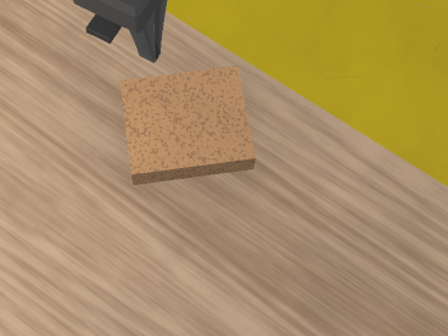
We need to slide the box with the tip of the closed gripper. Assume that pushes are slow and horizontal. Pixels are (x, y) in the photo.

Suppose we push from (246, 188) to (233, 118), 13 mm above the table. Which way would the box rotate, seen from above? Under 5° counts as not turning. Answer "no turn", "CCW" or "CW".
CCW
